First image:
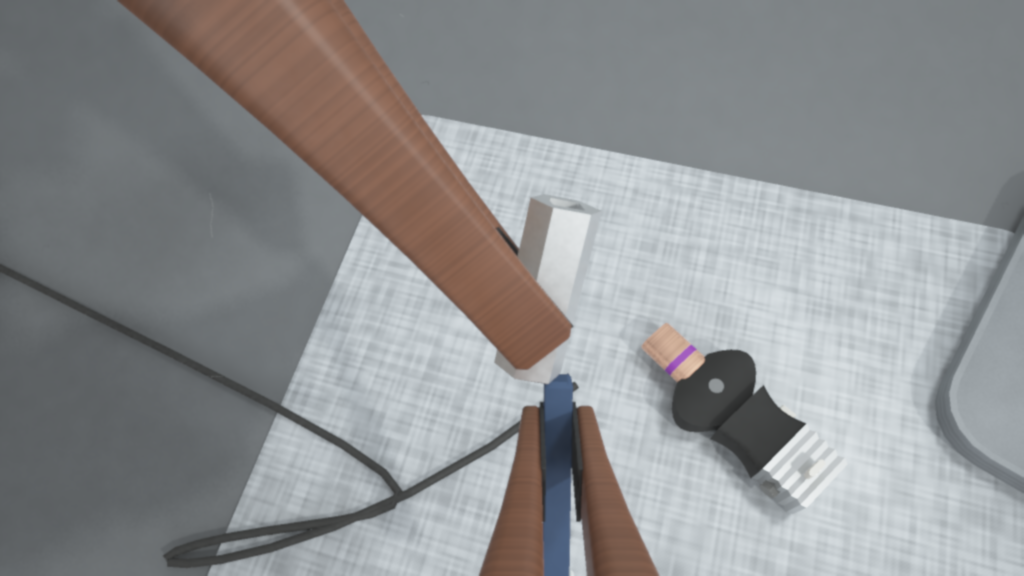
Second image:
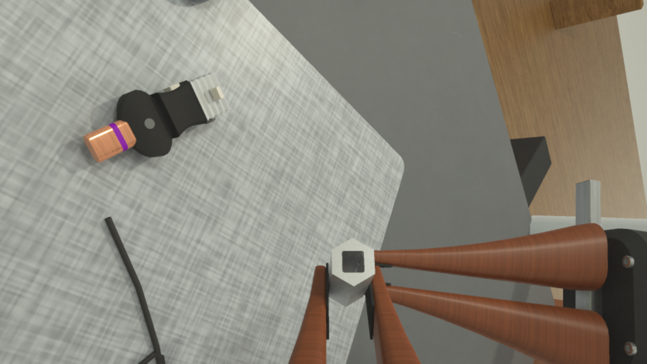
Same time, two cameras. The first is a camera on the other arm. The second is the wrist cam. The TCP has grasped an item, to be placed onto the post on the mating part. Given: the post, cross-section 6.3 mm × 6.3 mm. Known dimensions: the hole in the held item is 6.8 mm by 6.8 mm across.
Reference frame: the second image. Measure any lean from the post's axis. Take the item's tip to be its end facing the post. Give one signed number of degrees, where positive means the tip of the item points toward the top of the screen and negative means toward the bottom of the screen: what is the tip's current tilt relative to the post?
-12.3
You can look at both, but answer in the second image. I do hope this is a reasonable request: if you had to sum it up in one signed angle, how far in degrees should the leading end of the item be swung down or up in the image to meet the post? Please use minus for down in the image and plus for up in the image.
+12.3°
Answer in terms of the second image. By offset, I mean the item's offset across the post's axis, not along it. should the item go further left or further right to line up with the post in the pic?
further left
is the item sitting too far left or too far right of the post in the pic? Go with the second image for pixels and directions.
too far right
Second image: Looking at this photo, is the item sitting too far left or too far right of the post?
It's sitting too far right.
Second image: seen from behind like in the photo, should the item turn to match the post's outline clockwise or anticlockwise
clockwise
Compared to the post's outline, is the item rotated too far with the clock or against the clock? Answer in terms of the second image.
against
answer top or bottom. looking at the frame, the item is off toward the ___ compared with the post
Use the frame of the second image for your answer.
bottom
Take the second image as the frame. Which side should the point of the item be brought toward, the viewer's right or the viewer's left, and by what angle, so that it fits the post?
The viewer's right, 1.9°
